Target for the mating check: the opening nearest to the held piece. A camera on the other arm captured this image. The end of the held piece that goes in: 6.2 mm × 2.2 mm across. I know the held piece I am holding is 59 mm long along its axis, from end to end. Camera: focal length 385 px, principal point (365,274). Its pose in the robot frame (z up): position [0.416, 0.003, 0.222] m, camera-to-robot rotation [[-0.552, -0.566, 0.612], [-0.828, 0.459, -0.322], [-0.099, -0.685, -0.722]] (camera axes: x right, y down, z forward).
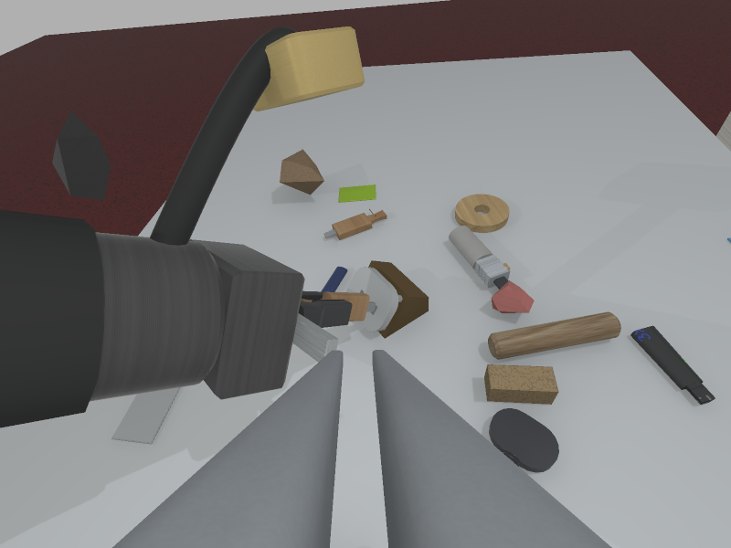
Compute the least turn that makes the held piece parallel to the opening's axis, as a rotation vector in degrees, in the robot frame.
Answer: [0, 0, 0]
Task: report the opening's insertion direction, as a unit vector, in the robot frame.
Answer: [0.00, -0.79, -0.61]
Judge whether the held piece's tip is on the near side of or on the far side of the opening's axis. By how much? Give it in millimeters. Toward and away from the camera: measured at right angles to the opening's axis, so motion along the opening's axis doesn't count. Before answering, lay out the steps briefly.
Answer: Leading end at (374,306), opening at (374,309)
Gap along the axis ≈ 1.6 mm
Pushed straight in, it lands at (375,306)
Its miss has a component of 1.7 px to the near side
Scale that way ≈ 1.07 px/mm
Offset = 1.7 / 1.07 = 1.6 mm
Final answer: 1.6 mm to the near side
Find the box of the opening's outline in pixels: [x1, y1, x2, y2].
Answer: [370, 304, 377, 315]
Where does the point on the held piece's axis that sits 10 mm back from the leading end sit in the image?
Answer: (363,306)
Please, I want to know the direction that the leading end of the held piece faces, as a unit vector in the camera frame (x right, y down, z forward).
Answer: [0.72, 0.05, 0.69]
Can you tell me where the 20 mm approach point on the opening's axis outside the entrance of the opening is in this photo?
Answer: (352,310)
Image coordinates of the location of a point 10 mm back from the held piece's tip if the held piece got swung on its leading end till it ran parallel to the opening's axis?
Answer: (363,306)
